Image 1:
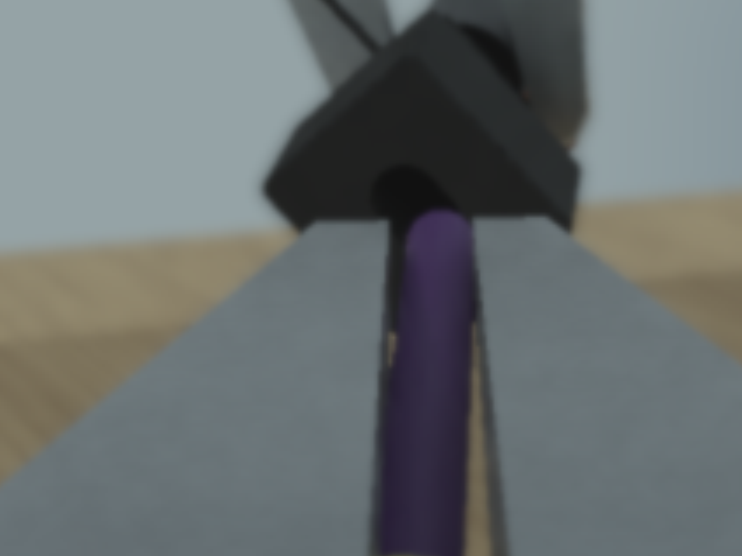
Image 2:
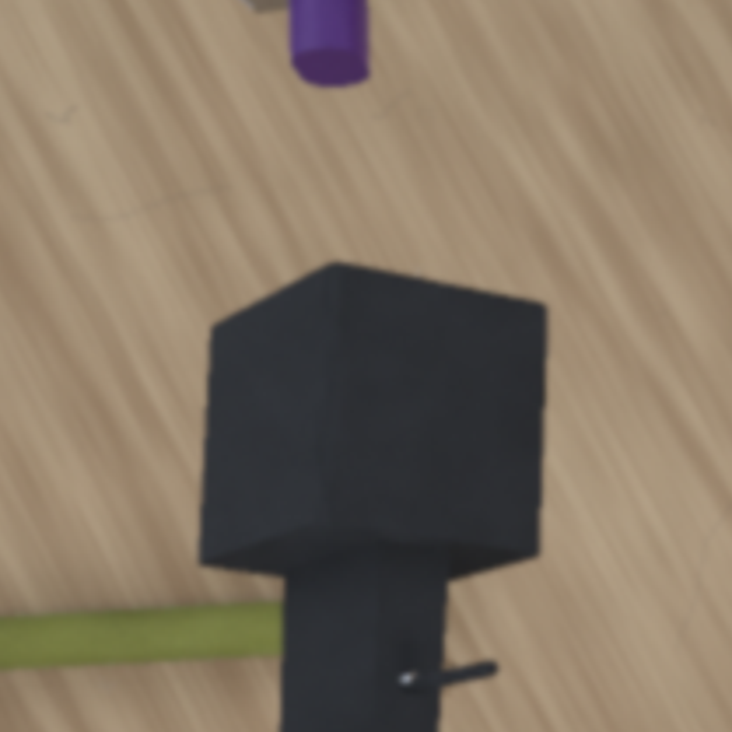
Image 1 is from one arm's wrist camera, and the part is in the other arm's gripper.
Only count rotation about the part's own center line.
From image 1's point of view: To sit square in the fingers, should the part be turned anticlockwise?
No
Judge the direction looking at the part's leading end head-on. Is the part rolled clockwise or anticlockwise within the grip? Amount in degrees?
Anticlockwise, 28°
